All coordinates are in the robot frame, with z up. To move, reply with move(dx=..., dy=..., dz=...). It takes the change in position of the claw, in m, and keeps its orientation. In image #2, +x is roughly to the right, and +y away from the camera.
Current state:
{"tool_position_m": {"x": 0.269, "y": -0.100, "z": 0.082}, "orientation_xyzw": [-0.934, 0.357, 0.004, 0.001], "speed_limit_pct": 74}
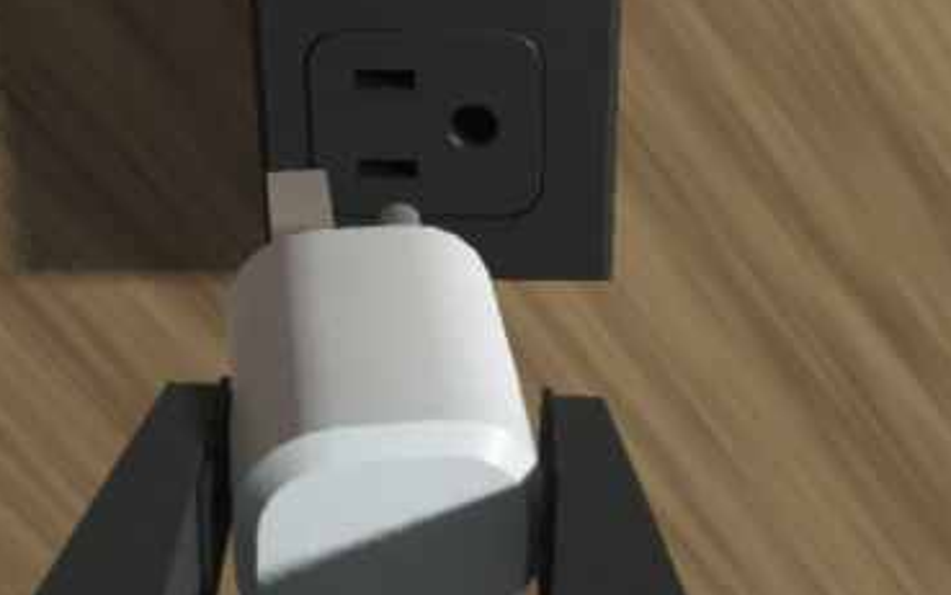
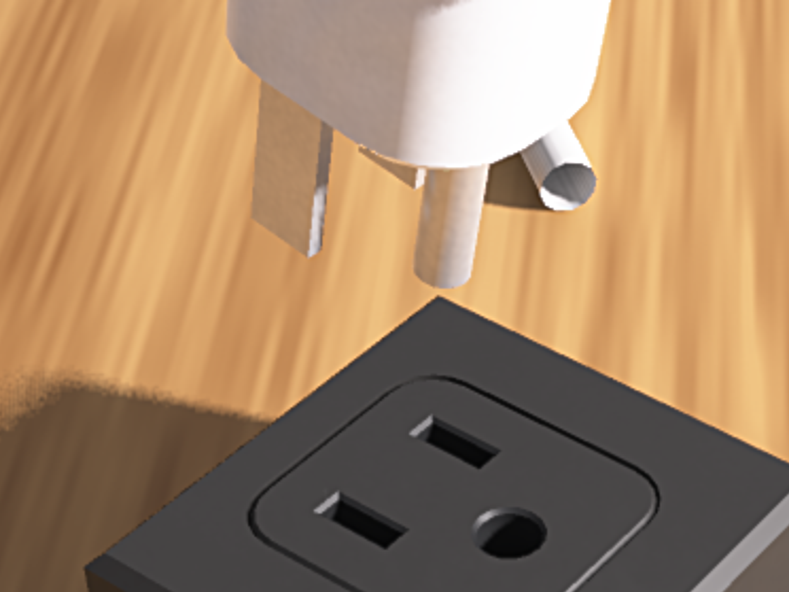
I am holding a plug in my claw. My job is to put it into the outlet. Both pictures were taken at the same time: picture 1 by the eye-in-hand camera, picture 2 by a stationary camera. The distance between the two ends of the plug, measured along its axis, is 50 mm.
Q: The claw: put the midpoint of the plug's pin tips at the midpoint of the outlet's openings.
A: move(dx=0.005, dy=-0.006, dz=-0.024)

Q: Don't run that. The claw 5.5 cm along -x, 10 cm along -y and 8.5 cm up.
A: move(dx=-0.055, dy=-0.100, dz=0.085)
